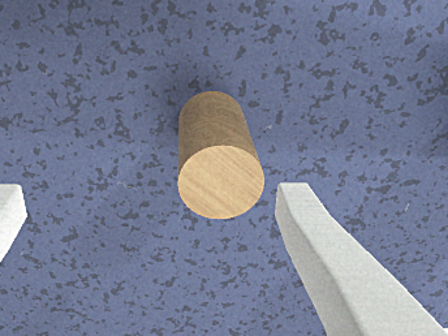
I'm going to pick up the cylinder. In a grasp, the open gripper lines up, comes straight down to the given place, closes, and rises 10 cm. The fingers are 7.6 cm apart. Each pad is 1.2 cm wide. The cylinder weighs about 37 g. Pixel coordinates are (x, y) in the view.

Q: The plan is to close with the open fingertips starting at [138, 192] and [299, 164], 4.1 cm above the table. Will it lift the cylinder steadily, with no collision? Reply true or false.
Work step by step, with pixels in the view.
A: Way in: clear.
The fingers overlap it by 2.2 cm from their tips.
Width at the pads: 3.2 cm
Once gripped, the pads press on it about 20° from head-on.
Weight: about 37 g
Center of mass: [215, 148], 1.1 cm horizontally from the middle of where it's gripped
The pads can hold that.
Answer: true
